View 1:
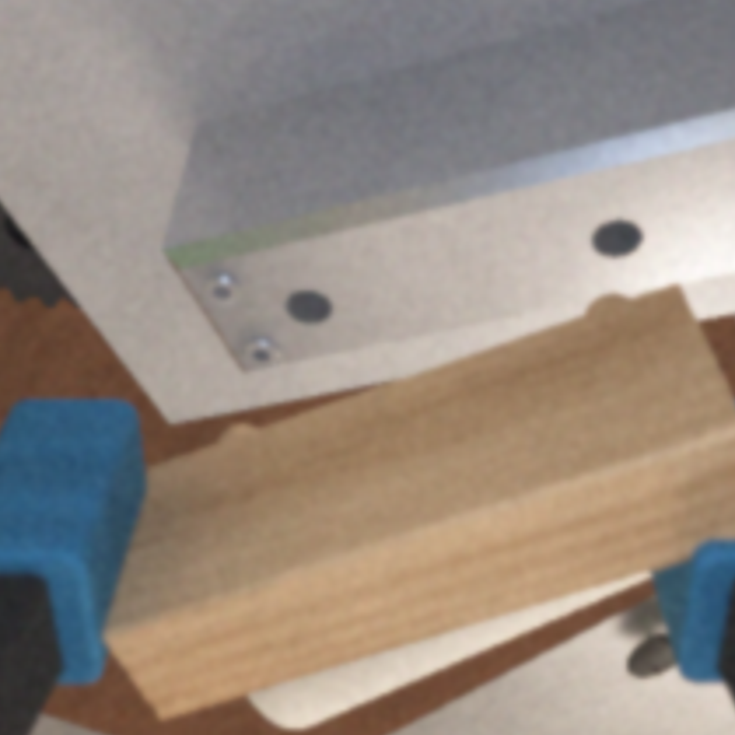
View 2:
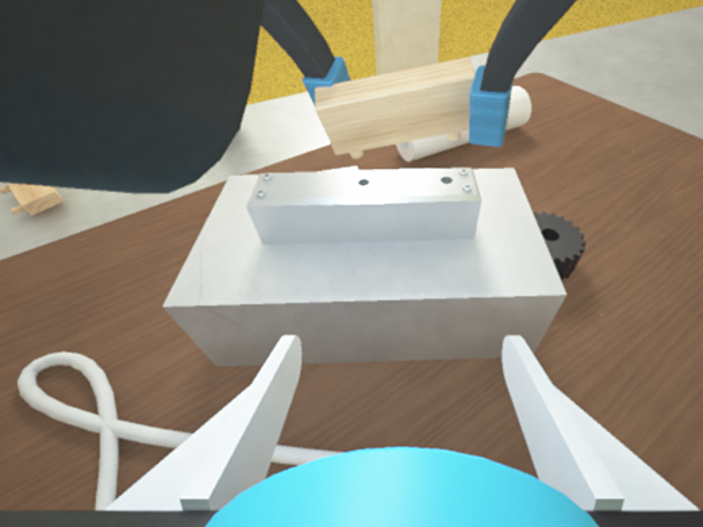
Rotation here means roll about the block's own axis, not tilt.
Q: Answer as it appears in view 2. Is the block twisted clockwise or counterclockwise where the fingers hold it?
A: counterclockwise
